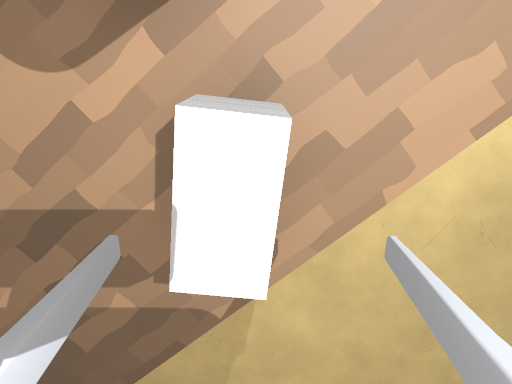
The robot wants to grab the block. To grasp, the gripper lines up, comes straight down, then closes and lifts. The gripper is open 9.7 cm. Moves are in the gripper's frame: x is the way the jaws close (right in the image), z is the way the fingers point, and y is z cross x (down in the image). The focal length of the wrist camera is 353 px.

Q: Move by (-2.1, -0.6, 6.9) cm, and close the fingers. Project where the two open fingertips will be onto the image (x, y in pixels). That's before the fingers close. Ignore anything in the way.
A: (125, 174) and (304, 175)

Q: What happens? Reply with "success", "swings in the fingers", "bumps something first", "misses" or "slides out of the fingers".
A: success

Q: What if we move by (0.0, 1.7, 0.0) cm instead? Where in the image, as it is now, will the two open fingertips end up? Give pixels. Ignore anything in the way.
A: (125, 286) and (379, 286)

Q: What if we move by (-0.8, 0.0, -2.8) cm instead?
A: (58, 291) and (392, 292)
